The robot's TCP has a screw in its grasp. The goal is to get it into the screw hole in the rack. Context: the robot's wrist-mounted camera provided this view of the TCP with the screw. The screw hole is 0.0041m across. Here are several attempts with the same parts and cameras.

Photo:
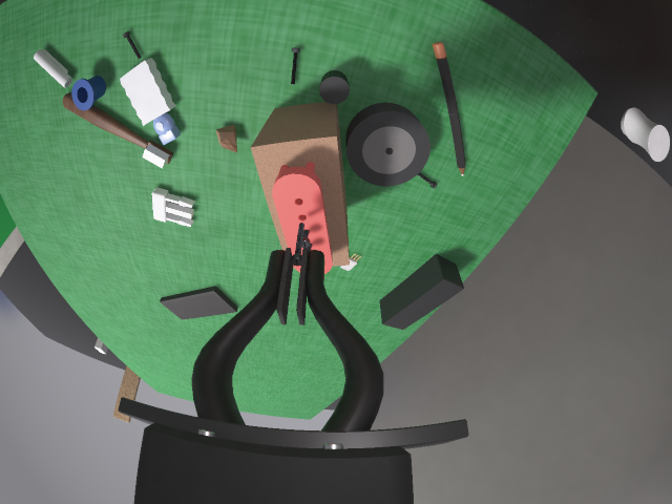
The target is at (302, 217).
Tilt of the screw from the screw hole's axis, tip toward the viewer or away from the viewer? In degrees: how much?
0.0°
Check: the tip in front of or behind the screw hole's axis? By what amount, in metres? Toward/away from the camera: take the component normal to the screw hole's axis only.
0.0000 m
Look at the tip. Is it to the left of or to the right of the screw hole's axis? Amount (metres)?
0.0000 m

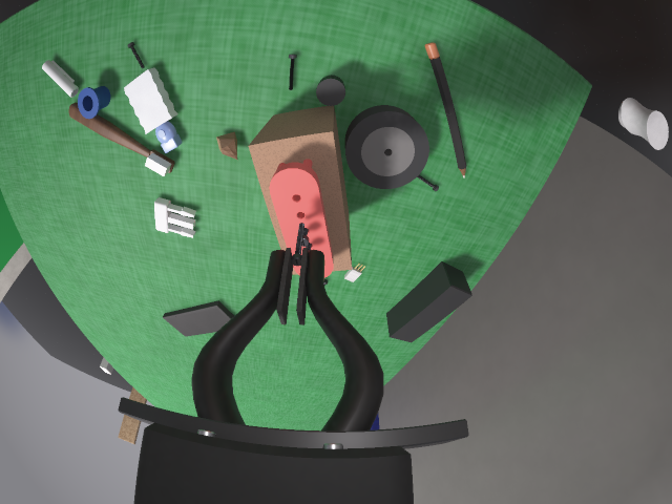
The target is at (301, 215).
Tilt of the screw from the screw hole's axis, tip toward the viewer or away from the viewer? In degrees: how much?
Toward, 4.8°
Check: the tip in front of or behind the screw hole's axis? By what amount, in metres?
Behind, 0.0028 m
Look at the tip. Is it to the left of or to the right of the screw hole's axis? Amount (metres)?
Right, 0.0013 m

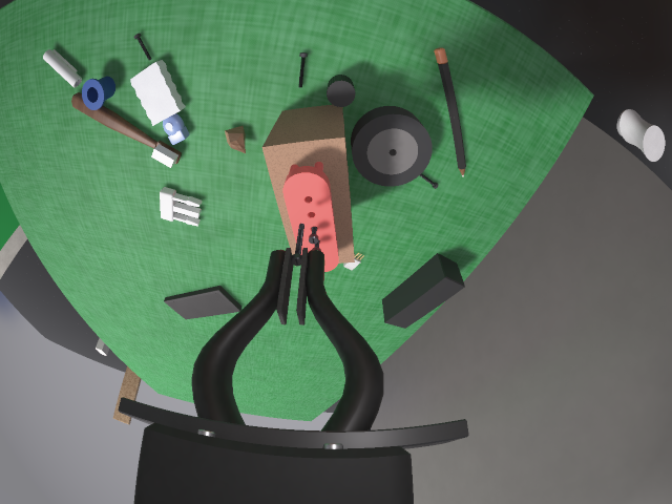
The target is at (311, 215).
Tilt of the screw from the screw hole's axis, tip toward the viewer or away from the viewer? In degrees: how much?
Away, 0.1°
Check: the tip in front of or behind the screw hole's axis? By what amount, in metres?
In front, 0.0023 m
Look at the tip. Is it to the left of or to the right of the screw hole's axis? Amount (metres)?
Left, 0.0046 m

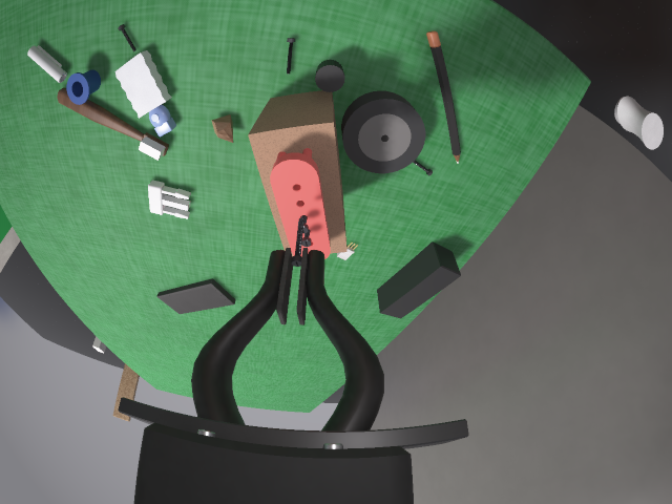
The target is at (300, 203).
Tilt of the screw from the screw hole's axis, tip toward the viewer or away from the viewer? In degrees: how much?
Toward, 9.4°
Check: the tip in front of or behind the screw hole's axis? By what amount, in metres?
Behind, 0.0010 m
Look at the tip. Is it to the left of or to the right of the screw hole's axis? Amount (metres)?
Right, 0.0013 m

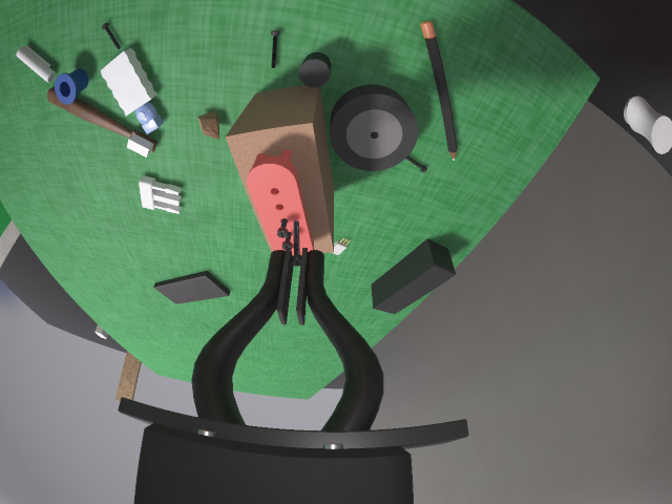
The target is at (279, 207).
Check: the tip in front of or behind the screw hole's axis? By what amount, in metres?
Behind, 0.0029 m
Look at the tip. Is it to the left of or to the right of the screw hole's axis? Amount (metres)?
Right, 0.0097 m

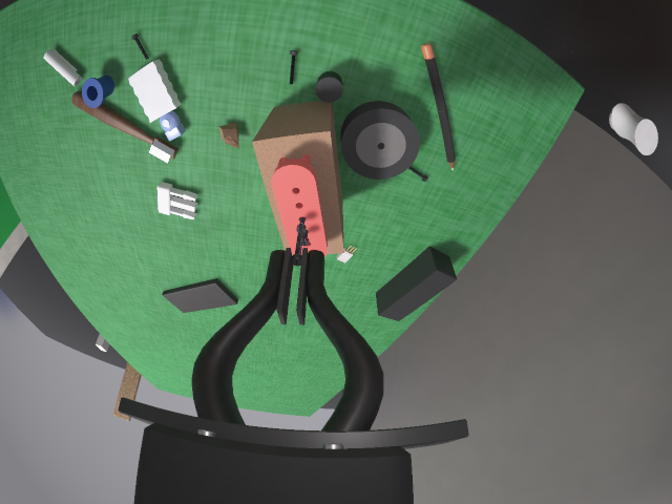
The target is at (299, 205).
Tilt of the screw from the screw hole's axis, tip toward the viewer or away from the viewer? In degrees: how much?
Toward, 0.3°
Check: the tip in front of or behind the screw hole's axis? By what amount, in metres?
In front, 0.0039 m
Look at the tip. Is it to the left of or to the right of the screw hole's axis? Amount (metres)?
Right, 0.0028 m

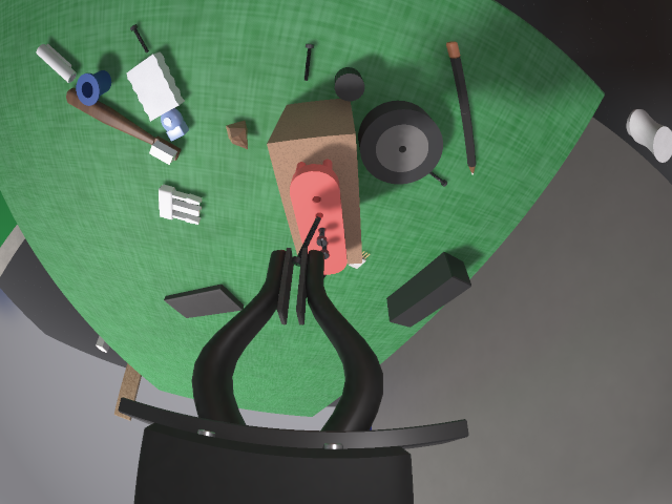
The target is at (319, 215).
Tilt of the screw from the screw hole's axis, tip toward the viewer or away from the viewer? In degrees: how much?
Toward, 22.7°
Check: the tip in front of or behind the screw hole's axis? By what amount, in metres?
In front, 0.0055 m
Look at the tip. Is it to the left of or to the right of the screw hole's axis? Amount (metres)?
Left, 0.0003 m
